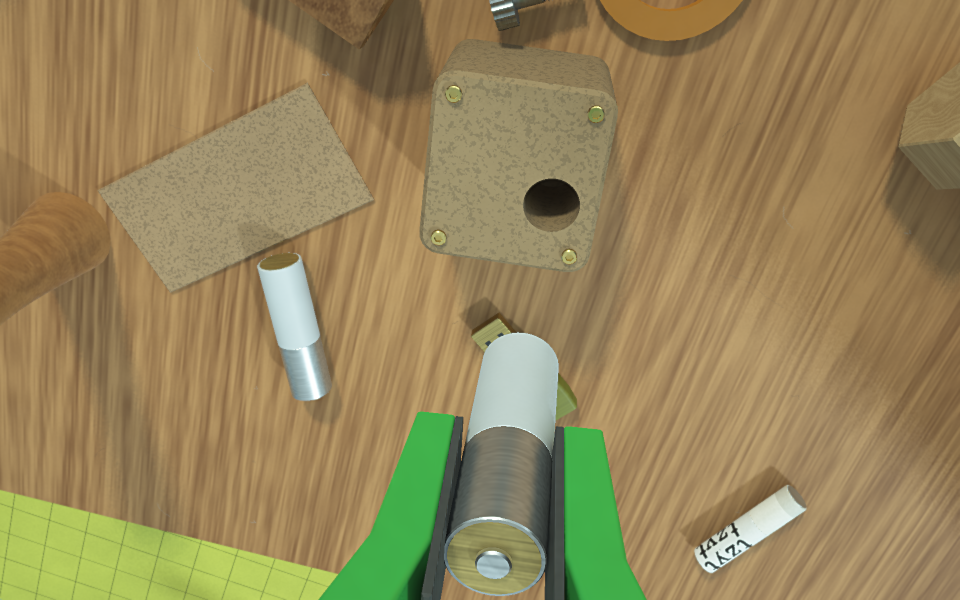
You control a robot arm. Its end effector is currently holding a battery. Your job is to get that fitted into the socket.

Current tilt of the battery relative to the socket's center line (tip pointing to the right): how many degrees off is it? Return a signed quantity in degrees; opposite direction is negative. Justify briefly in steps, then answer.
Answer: Tip at [520, 364]
50 mm back along its center line: [494, 559]
If it were straight, that would be at [504, 560]
The difference has a component of 10.1 px to the left
At about 7.4 px/mm, that's 10.1 / 7.4 = 1.4 mm
Its tail end leans asin(1.4 / 50) = 2° that way, so its tip points to the right
So: 2

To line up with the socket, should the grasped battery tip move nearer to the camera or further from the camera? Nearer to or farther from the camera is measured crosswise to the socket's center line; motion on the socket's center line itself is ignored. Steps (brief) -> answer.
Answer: Tip at [520, 364], socket at [551, 205]
Gap along the axis ≈ 73.3 mm
Pushed straight in, it lands at [532, 217]
Its miss has a component of 13.3 px further from the camera
Scale that way ≈ 3.57 px/mm
Offset = 13.3 / 3.57 = 3.7 mm
So: Nearer
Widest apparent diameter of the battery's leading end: 76 px
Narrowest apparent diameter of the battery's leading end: 64 px
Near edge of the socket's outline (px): [553, 178]
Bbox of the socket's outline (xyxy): [523, 178, 580, 231]
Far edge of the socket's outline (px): [549, 231]
